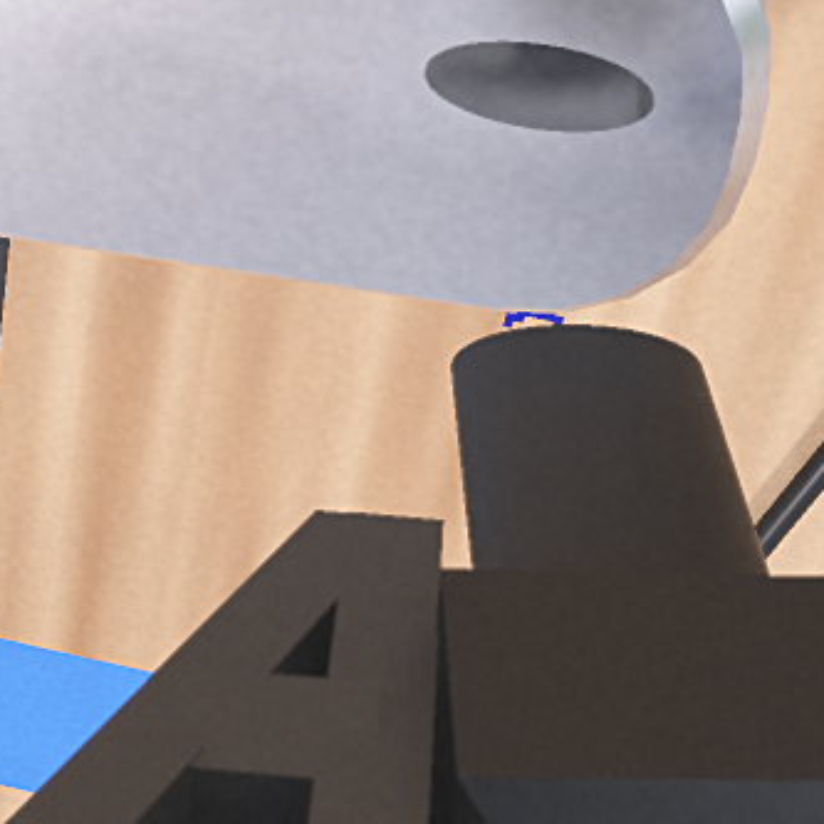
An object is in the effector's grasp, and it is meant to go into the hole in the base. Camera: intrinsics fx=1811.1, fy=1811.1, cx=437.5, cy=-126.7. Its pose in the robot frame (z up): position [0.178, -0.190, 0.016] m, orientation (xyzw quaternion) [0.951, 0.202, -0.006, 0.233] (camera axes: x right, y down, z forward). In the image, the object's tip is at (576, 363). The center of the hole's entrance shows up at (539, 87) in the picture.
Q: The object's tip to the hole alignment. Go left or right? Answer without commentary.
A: left
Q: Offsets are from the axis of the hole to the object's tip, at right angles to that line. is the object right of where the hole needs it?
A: yes
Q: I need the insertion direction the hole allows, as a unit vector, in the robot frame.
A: [0.00, 0.00, -1.00]
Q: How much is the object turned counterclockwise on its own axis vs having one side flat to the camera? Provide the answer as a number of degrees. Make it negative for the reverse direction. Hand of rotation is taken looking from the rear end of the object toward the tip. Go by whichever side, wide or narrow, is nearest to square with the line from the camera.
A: -15.9
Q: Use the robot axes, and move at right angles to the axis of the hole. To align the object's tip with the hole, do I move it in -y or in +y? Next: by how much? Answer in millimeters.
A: 3.3 mm +y
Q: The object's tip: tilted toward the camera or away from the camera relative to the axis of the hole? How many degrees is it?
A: 6.9° away
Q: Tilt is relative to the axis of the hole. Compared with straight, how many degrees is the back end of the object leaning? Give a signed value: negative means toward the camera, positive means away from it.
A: -6.9°
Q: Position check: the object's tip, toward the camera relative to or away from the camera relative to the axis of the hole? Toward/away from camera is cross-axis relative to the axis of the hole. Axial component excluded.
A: away
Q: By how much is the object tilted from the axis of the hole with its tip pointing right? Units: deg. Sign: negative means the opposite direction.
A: -9.0
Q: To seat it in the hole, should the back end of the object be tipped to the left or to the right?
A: left
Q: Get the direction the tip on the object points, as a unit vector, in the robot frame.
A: [-0.10, -0.17, -0.98]
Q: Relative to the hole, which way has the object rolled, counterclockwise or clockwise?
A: counterclockwise
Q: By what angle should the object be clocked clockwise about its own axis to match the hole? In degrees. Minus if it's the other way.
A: 1.8
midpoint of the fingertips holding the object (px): (665, 639)
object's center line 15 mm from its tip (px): (634, 635)
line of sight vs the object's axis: 35.7°
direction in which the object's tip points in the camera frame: [-0.06, -0.34, 0.94]
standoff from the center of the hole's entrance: 13.3 mm
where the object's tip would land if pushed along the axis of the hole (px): (586, 171)
